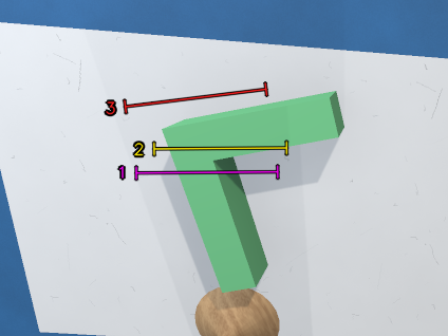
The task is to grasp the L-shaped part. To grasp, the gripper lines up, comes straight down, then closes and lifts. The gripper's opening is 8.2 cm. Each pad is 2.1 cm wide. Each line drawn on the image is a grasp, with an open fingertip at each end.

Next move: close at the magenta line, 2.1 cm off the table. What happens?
It's held firmly, and lifts cleanly.
